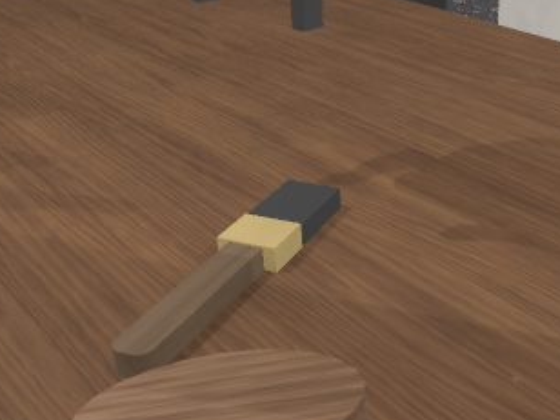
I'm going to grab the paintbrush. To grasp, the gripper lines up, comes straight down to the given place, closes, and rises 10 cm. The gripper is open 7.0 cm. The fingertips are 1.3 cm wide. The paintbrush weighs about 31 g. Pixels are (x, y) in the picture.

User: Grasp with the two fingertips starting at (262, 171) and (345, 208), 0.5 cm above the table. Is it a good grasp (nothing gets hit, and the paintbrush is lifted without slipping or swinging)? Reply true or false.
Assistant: false
